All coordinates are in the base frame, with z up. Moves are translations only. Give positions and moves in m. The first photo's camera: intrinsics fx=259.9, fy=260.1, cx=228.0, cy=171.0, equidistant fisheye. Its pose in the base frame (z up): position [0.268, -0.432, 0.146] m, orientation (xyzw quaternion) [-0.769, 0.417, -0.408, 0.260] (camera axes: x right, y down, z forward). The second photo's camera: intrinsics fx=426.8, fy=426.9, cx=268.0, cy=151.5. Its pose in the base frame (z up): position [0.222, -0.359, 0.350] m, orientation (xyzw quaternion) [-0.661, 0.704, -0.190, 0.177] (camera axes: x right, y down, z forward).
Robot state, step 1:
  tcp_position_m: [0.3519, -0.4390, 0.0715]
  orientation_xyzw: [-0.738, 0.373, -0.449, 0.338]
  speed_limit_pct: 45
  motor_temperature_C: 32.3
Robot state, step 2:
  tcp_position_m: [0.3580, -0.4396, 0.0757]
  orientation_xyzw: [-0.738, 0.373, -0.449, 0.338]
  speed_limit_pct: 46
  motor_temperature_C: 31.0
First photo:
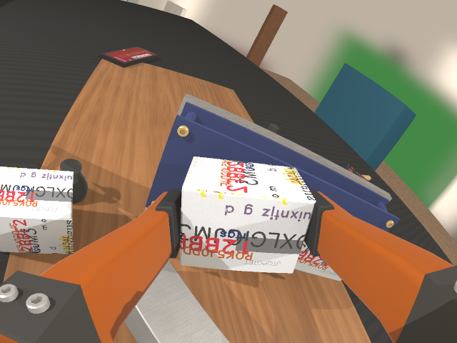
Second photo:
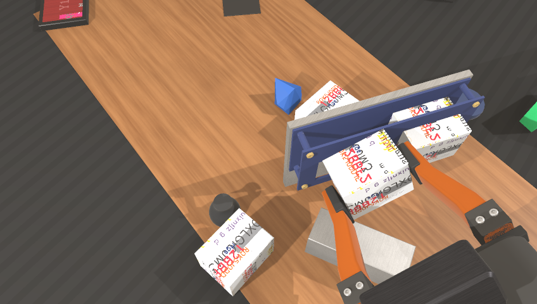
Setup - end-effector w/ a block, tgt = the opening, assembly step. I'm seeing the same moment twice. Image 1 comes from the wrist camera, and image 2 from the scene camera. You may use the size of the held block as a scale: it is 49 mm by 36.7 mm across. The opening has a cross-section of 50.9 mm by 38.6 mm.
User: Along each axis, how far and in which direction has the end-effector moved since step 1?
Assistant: [0.0061, -0.0006, 0.0042]
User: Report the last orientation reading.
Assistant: [-0.738, 0.373, -0.449, 0.338]
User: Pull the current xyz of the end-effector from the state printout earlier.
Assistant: [0.3580, -0.4396, 0.0757]
